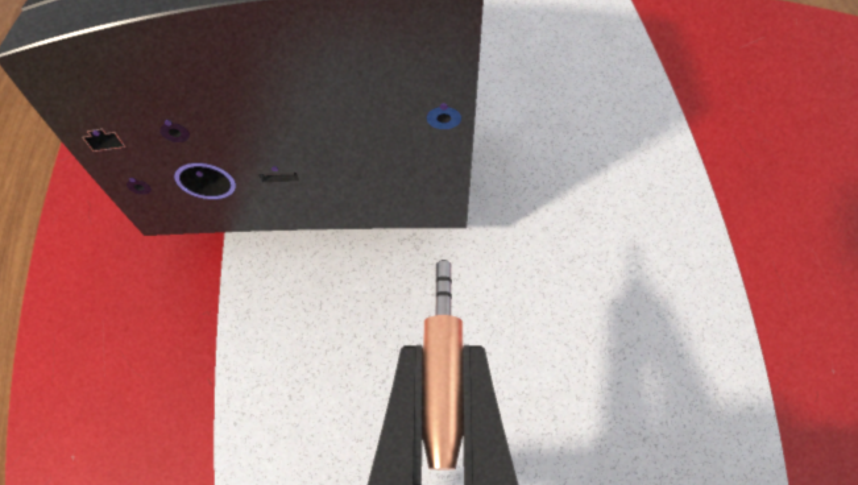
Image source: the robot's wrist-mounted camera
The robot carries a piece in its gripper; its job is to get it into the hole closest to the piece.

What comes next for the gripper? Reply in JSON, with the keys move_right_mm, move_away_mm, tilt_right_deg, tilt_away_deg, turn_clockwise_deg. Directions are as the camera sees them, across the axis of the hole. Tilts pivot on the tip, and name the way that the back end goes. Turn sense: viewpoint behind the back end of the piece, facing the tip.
{"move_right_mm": 0.0, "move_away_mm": 0.0, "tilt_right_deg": 0, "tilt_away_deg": 0, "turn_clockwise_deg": 0}

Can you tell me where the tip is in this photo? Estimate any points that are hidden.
[443, 262]

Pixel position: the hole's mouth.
[443, 118]

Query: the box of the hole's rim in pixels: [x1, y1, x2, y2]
[436, 113, 451, 123]

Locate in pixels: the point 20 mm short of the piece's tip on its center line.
[443, 349]

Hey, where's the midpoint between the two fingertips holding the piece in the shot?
[442, 350]

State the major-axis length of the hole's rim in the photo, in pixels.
15

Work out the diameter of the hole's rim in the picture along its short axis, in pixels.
10

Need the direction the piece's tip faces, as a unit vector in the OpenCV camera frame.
[0.01, -0.93, 0.36]

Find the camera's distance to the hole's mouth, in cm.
14.6 cm

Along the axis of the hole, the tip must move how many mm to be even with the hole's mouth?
41.8 mm

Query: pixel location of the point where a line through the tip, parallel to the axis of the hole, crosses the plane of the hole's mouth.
[444, 118]
